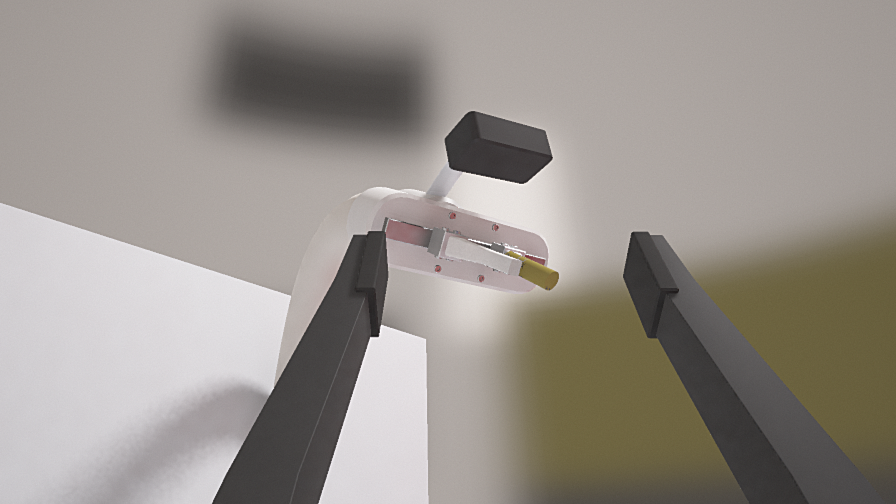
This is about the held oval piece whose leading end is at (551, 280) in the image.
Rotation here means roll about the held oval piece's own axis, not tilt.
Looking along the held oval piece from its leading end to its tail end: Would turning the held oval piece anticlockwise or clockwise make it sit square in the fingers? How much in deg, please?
16.7 degrees anticlockwise

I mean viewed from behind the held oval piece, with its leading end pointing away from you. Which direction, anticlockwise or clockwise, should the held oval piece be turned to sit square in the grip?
Clockwise
